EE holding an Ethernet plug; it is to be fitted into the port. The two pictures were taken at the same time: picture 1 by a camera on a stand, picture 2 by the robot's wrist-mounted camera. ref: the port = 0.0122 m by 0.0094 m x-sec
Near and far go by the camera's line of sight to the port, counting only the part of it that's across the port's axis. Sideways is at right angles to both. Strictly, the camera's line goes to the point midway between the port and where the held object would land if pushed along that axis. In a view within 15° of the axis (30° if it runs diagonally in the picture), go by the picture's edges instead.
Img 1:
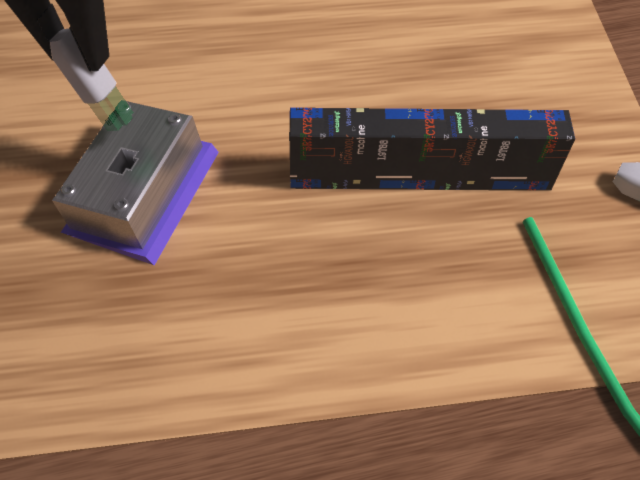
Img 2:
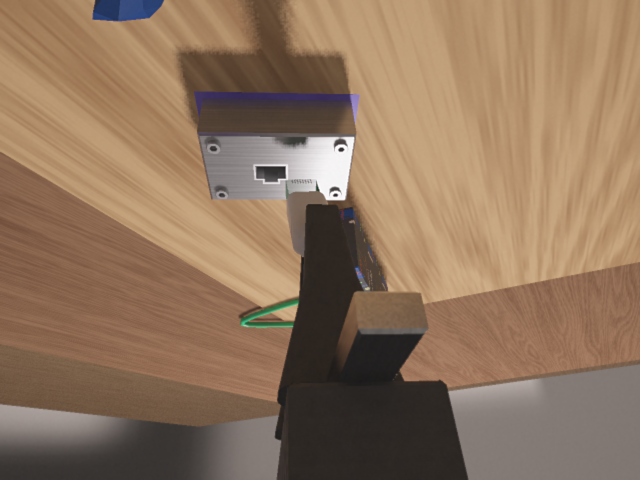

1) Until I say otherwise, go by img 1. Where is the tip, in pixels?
[120, 122]

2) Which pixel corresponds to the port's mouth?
[121, 161]

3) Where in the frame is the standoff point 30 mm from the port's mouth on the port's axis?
[98, 111]

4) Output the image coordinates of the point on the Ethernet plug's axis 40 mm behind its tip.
[64, 41]

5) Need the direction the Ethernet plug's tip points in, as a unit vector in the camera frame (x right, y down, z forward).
[0.37, 0.68, 0.63]

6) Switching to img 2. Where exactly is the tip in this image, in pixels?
[300, 186]

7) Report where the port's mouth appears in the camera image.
[271, 172]

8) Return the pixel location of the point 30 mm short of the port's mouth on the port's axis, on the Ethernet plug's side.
[269, 231]

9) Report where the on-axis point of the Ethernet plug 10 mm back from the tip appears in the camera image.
[304, 198]

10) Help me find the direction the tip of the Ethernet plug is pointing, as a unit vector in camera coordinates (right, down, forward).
[-0.16, -0.54, 0.82]

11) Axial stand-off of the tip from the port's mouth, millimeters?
11 mm

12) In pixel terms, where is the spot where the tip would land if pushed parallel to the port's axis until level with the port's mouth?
[299, 166]

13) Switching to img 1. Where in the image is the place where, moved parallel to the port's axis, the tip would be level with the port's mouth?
[128, 139]

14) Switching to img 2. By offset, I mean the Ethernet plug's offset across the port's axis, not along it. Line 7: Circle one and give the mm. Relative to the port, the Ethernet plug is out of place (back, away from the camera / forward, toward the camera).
Forward, toward the camera, 3 mm

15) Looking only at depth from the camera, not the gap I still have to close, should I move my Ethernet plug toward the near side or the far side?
Toward the far side.

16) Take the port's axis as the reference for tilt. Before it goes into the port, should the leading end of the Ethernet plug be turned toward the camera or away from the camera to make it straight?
toward

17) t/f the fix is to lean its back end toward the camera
false

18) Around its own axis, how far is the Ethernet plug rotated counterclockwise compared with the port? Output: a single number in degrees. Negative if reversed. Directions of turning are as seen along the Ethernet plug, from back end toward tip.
-2

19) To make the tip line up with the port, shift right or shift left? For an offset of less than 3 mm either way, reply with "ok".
left

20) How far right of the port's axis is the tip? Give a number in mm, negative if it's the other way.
12

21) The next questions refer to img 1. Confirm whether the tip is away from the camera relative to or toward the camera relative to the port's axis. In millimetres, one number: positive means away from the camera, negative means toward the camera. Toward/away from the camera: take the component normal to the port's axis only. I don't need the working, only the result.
10

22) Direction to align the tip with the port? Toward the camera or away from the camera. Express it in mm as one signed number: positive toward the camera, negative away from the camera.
10
